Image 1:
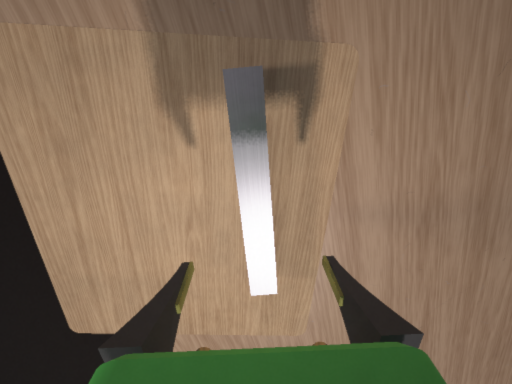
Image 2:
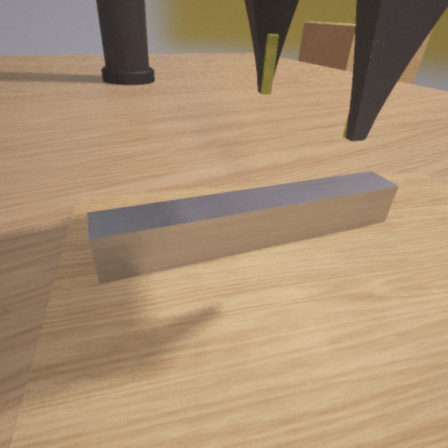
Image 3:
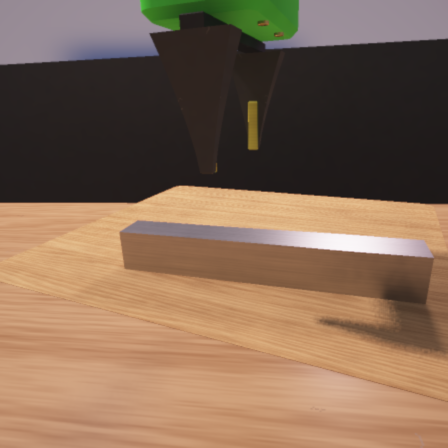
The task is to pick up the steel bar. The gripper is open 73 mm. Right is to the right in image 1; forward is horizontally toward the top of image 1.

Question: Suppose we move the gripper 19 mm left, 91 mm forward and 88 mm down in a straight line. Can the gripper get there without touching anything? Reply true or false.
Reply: false
